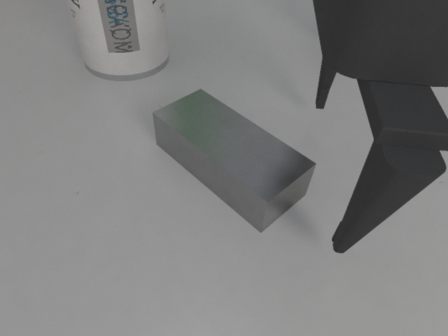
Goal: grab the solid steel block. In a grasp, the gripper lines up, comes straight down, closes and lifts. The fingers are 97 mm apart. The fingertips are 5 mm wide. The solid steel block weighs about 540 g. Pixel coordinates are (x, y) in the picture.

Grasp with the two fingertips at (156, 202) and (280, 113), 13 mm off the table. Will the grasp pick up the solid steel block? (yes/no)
yes
